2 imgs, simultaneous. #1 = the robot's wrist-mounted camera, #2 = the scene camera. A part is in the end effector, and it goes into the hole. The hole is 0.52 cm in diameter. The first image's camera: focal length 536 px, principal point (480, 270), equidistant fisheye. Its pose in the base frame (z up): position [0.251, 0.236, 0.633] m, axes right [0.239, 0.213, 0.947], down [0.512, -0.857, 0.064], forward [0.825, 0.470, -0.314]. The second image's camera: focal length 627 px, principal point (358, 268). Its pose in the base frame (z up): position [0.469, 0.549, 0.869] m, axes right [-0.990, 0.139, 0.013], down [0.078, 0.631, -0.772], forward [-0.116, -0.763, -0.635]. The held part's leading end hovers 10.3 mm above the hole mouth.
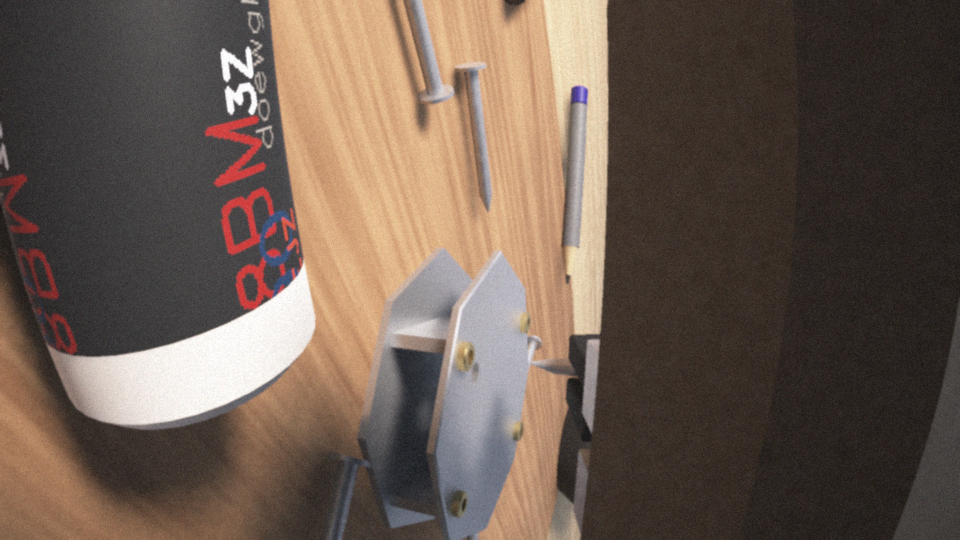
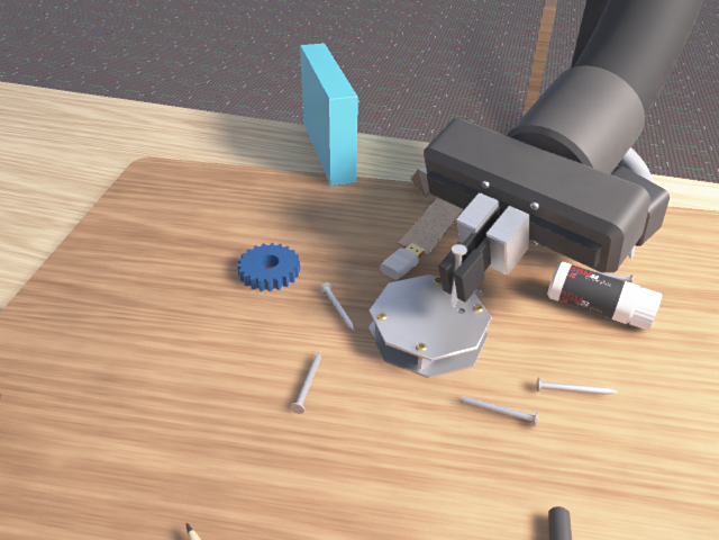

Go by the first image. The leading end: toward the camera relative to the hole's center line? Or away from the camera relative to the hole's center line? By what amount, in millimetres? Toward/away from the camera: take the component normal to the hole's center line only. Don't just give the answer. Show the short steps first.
The first image: leading end at (531, 362), hole at (475, 373)
The second image: leading end at (453, 307), hole at (461, 310)
Let g be the gap along the axis, d the offset away from the first image's camera, and s the offset downward in the first image
s ≈ -4.0 mm
In the first image it looks 12.8 mm out along the axis: 0.95 g + 0.3 d + 0.01 s = 12.8
In the second image it looks -4.9 mm across the axis (right is positive): -0.76 d - 0.65 s = -4.9
Solving: g = 10.4 mm, d = 9.9 mm
So: 9.9 mm away
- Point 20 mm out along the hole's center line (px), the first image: (563, 384)
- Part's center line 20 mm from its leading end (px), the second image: (455, 282)
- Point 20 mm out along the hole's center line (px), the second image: (465, 287)
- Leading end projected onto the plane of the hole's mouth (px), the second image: (451, 319)
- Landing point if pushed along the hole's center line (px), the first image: (489, 358)
